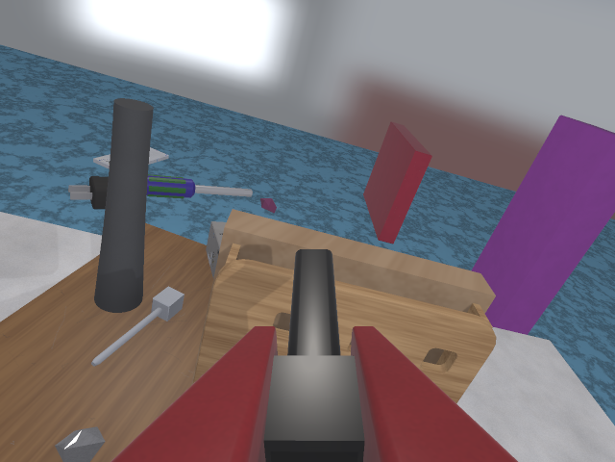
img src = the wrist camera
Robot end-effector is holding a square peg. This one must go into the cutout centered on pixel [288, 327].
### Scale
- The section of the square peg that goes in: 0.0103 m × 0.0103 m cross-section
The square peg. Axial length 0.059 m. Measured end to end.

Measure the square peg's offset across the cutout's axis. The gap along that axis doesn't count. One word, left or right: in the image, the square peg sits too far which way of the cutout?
right
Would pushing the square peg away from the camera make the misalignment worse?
No
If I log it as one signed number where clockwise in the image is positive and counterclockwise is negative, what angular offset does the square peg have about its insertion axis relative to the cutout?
-16°
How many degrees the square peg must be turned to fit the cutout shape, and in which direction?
16° clockwise
